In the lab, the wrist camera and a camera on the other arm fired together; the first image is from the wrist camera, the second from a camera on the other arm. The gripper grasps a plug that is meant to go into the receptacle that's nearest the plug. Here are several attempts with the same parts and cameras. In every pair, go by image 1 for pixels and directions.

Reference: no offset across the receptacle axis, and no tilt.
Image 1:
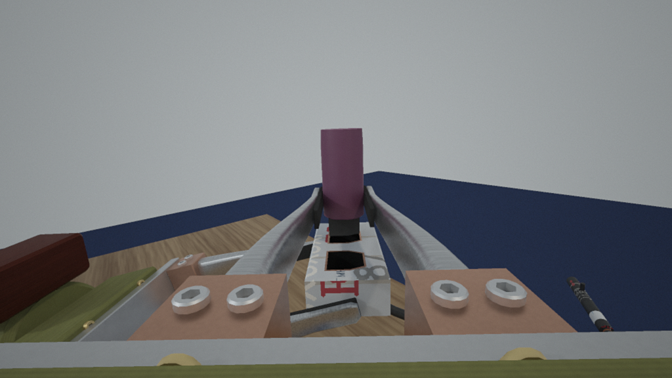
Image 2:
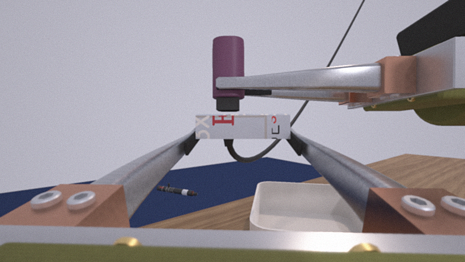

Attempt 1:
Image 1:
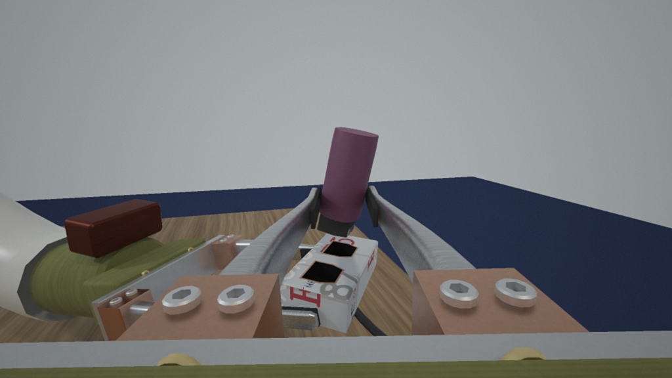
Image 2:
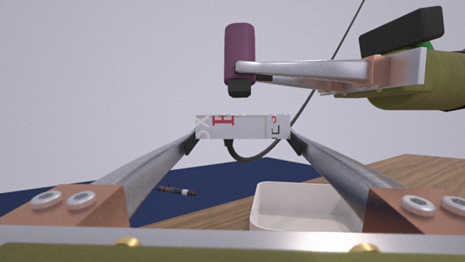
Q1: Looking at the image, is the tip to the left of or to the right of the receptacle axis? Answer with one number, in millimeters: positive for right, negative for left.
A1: -3.0
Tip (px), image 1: (336, 229)
